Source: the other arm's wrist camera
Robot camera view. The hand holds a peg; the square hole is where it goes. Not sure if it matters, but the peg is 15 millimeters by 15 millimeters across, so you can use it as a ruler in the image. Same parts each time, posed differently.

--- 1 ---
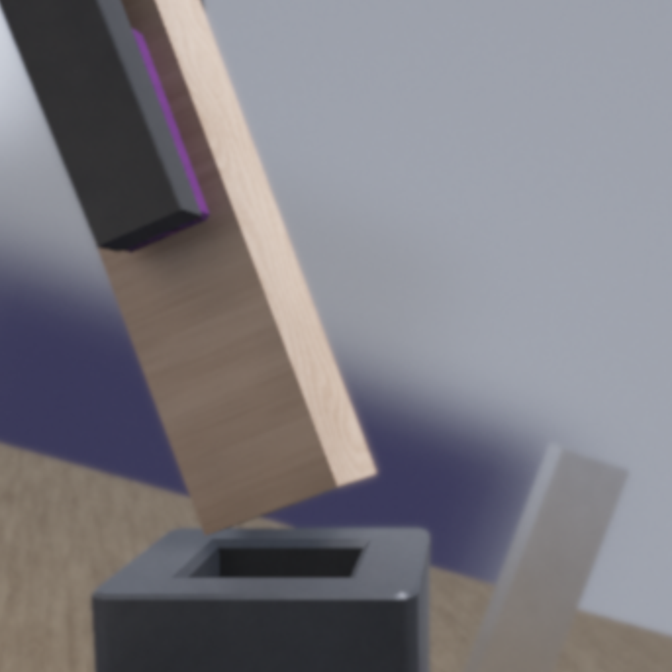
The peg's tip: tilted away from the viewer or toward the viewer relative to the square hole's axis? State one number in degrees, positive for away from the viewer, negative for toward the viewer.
-11
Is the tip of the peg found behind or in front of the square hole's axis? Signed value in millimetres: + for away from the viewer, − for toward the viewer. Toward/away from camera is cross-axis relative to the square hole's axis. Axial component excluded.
10.1
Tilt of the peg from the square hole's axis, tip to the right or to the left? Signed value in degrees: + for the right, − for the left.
19
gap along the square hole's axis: 3.4 mm

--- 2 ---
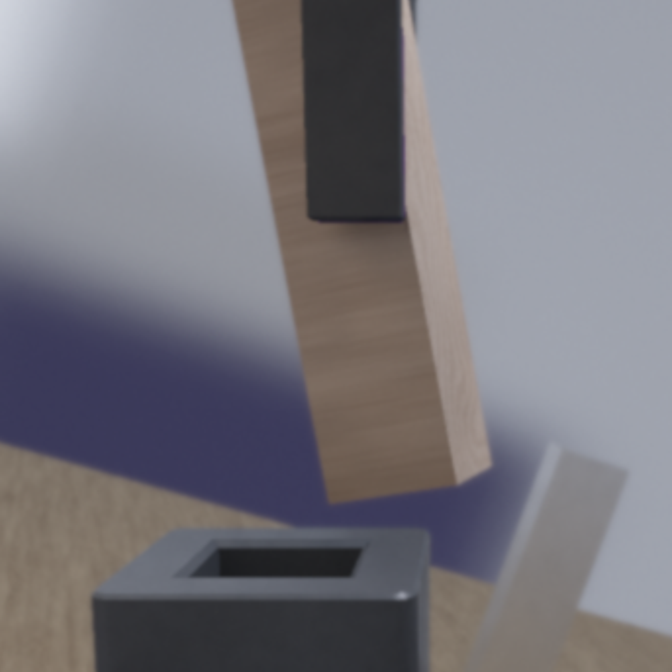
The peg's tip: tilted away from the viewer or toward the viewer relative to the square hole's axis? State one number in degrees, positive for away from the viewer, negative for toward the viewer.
-4
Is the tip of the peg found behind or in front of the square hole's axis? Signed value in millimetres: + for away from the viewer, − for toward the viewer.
18.3
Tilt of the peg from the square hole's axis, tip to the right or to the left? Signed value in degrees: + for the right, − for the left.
10
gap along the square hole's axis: 3.9 mm

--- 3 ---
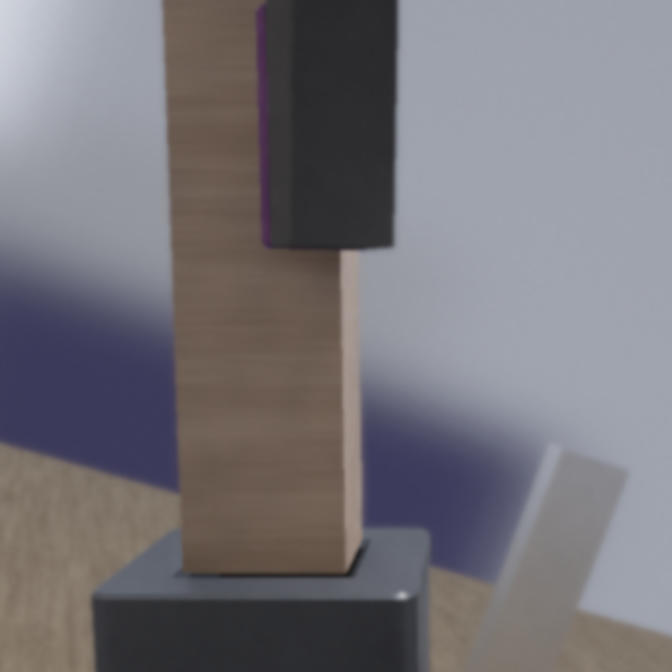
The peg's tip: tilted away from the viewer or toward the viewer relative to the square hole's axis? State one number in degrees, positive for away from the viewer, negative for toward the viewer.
0
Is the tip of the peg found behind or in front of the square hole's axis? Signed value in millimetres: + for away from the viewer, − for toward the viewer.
0.0
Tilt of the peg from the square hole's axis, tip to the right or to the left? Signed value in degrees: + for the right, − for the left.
0
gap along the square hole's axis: 0.2 mm

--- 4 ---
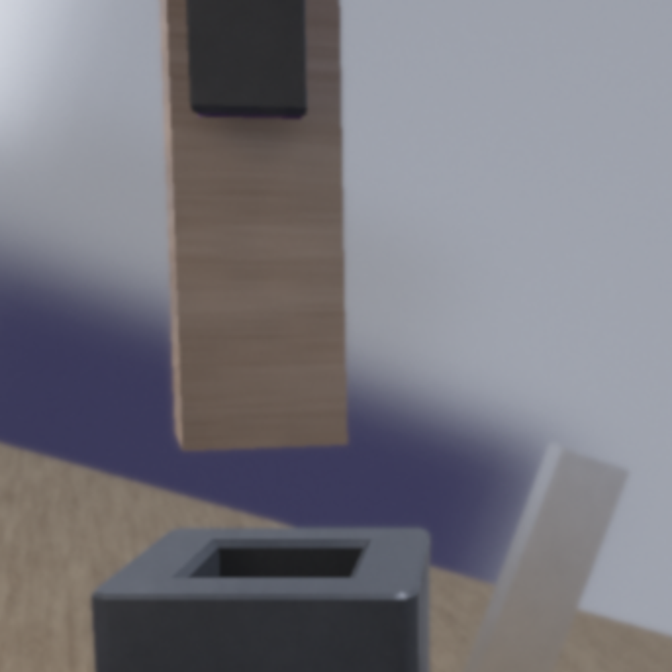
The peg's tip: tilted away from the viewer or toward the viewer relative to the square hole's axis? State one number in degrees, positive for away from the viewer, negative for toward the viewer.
0
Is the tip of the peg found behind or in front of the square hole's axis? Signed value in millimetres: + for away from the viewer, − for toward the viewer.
1.8
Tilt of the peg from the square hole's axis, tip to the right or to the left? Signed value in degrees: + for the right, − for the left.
0
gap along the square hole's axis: 11.6 mm

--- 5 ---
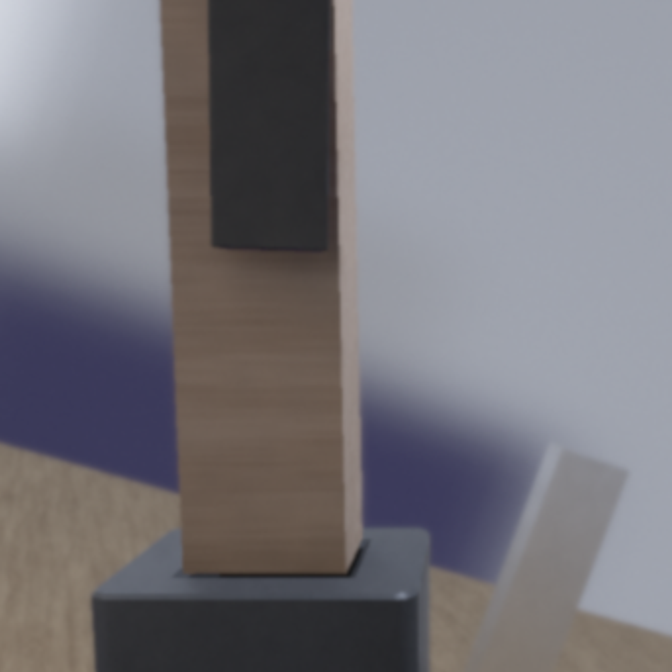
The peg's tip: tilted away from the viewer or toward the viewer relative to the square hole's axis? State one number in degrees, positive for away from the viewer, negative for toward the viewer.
0
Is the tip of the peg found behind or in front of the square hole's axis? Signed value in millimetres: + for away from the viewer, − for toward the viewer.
0.0
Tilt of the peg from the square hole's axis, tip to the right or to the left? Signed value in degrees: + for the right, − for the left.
0
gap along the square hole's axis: 0.2 mm

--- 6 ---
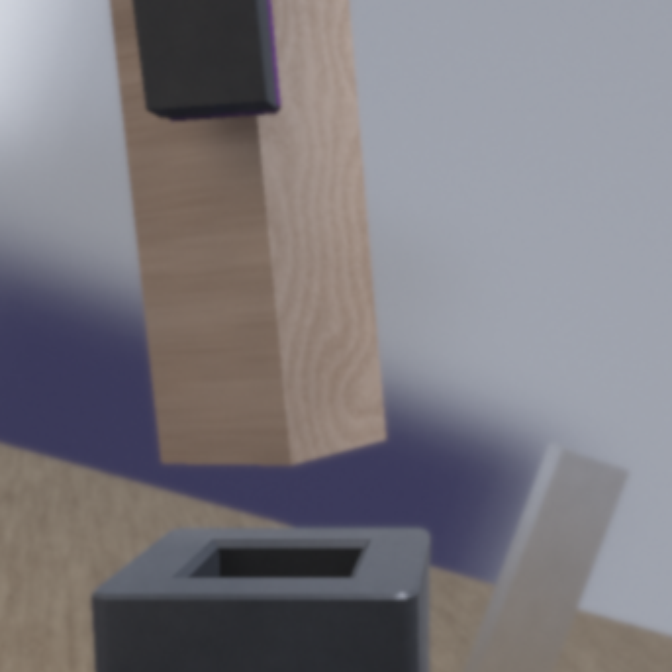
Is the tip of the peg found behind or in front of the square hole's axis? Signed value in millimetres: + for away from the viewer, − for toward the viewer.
-2.5
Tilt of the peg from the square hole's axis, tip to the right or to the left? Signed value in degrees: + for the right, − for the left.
4
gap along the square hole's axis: 10.8 mm

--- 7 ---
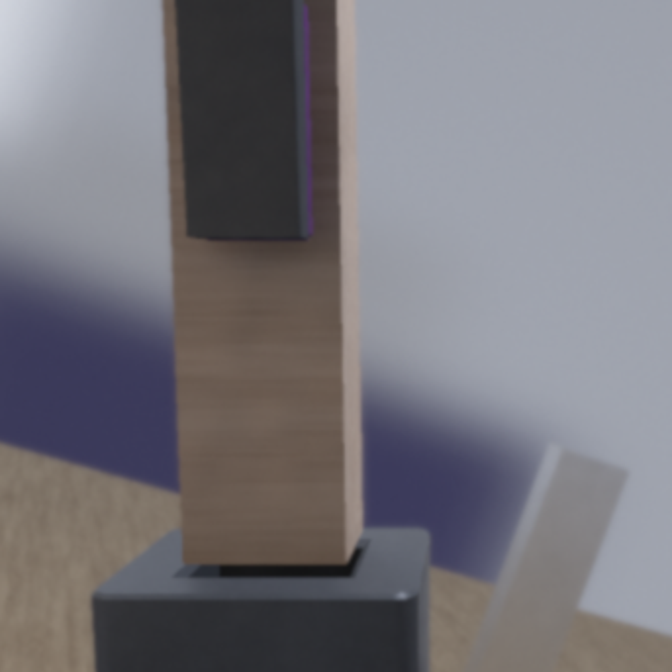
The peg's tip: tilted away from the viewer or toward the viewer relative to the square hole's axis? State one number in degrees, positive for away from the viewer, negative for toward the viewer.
0
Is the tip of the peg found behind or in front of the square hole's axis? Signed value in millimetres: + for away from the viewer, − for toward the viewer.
0.0
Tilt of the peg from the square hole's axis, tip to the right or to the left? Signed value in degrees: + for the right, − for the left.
0
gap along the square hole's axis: 1.0 mm

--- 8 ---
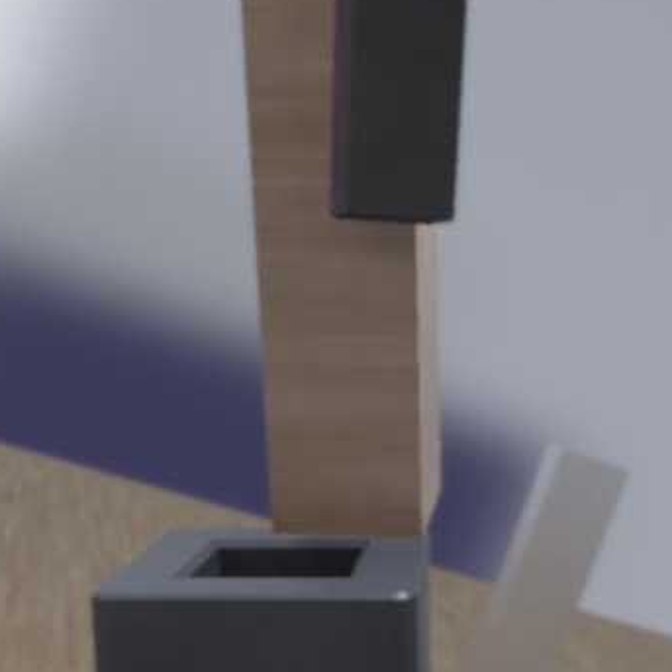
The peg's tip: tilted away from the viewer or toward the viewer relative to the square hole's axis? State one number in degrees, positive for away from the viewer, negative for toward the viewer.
9
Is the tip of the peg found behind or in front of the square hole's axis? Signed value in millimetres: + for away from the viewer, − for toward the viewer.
7.2
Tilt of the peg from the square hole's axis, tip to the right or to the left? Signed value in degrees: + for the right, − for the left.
1
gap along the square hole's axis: 3.0 mm
